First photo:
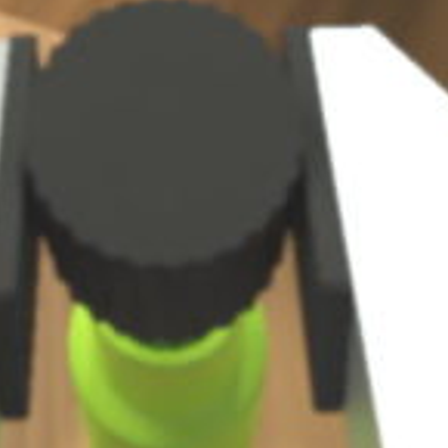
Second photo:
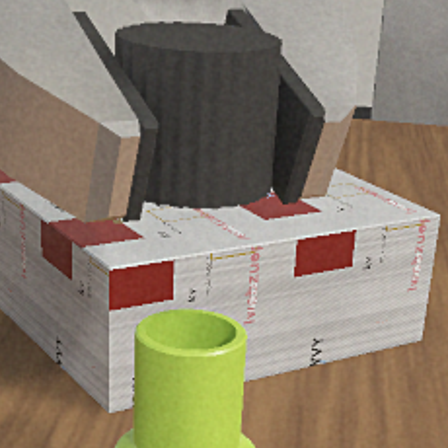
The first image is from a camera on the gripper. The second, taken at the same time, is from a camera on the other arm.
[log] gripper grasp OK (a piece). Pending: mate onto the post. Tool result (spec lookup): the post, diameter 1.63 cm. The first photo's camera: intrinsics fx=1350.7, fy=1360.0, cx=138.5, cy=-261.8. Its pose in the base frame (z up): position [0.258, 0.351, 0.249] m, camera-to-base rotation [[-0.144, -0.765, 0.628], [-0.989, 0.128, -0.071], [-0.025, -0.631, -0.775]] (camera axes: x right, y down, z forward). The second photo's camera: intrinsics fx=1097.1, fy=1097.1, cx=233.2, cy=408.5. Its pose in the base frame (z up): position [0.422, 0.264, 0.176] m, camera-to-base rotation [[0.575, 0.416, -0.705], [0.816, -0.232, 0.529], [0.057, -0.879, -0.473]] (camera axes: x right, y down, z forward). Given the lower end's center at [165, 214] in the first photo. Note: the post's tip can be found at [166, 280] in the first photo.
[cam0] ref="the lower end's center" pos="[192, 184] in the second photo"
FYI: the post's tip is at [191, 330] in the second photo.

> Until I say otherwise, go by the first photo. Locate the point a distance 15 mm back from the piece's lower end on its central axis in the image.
[163, 145]
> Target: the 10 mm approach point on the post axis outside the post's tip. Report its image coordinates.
[165, 246]
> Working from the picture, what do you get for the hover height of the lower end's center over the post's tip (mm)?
21.4 mm
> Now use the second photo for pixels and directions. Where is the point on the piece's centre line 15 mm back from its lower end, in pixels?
[197, 71]
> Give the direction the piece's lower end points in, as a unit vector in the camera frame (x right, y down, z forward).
[-0.06, 0.88, 0.47]
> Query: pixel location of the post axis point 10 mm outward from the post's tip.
[193, 265]
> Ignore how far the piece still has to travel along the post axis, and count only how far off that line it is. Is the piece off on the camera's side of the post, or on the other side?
the other side
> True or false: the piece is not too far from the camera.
False
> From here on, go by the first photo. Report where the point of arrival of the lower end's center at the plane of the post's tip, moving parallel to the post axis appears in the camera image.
[167, 292]
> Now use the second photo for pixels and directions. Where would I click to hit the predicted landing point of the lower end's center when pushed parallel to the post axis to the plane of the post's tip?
[187, 327]
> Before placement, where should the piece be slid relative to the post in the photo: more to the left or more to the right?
It should be slid more to the right.
